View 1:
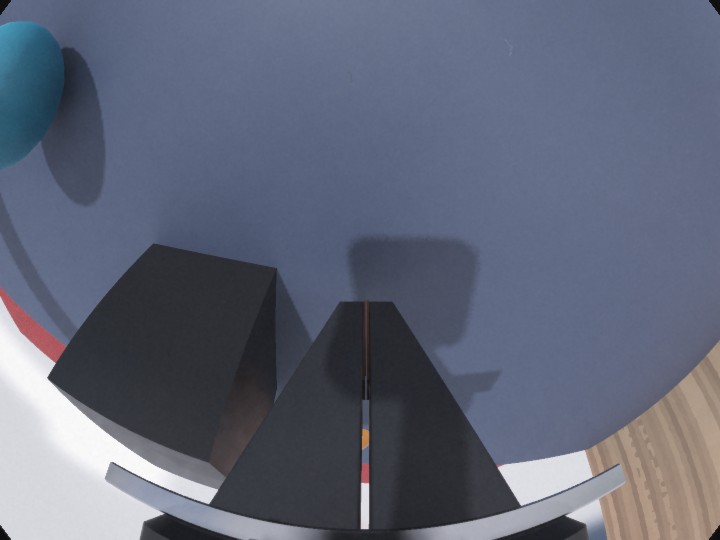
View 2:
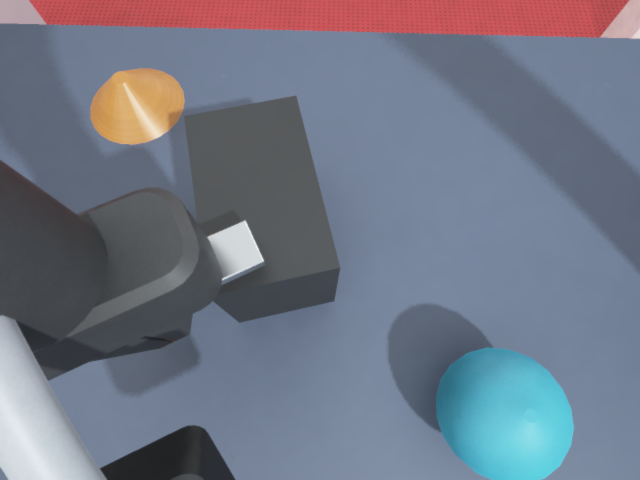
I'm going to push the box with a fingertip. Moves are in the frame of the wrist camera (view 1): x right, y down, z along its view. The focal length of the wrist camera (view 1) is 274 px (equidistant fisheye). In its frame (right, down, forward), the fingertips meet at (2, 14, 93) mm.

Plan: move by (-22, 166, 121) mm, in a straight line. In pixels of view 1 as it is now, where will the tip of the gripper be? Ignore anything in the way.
(338, 461)

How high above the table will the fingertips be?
14 mm

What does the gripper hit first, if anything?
The cone

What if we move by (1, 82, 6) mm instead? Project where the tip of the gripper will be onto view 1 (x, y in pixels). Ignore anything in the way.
(367, 481)
